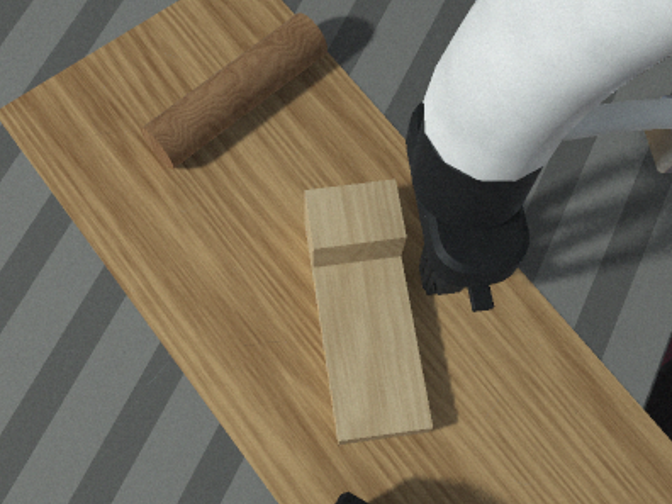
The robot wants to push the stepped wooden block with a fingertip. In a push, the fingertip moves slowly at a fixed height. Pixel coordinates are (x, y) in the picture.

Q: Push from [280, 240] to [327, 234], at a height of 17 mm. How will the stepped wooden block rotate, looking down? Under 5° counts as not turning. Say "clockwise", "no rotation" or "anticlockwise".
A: clockwise
